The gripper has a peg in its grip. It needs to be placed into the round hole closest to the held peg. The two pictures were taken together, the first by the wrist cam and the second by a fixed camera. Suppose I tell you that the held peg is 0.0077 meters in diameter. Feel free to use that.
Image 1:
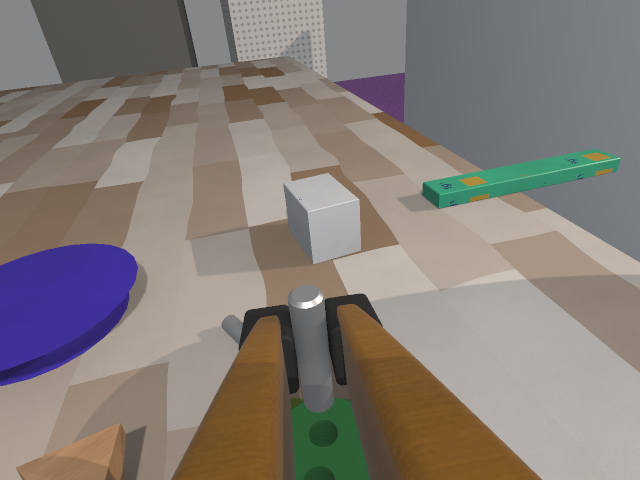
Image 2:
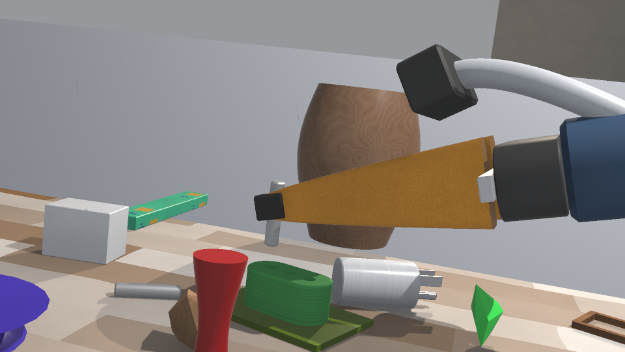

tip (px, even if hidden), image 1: (319, 401)
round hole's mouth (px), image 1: (323, 433)
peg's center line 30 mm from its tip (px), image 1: (307, 312)
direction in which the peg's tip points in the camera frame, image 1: [0.08, 0.85, 0.52]
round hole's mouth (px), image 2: (270, 267)
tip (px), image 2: (271, 245)
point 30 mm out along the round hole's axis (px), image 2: (276, 213)
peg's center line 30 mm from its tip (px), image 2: (277, 191)
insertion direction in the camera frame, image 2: [-0.12, 0.98, 0.13]
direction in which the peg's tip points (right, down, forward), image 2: [-0.12, 0.98, 0.13]
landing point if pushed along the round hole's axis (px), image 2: (268, 266)
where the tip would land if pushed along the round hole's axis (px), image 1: (322, 430)
